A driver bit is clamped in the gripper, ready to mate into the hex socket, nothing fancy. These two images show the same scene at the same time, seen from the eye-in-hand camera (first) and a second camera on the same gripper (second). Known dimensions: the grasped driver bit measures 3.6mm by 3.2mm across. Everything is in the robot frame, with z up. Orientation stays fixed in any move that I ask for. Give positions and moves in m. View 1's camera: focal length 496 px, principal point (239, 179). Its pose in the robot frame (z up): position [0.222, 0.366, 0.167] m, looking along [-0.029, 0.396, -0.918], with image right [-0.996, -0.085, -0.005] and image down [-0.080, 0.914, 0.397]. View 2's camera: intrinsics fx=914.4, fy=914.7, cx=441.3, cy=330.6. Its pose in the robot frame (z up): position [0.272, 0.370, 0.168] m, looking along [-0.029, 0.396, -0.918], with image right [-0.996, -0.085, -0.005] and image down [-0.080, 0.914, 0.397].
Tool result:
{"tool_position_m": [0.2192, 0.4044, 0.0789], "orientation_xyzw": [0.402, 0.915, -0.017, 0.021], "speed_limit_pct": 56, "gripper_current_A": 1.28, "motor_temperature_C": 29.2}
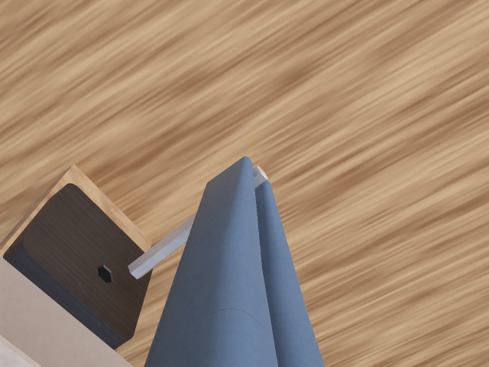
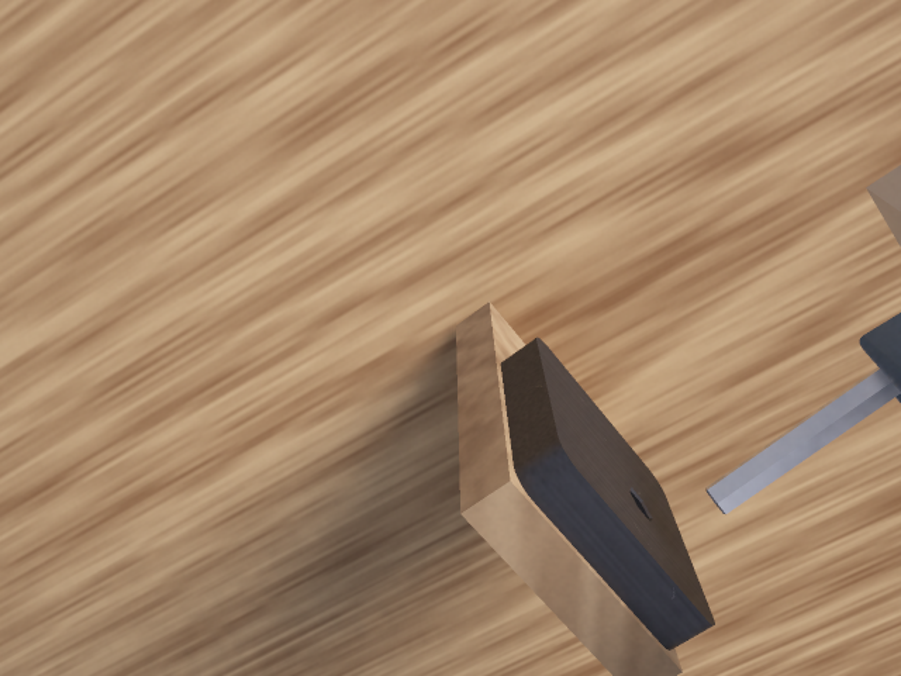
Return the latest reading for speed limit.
56%

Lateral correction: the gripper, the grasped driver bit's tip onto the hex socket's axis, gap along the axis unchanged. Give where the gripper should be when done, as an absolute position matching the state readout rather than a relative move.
[0.2205, 0.4030, 0.0750]
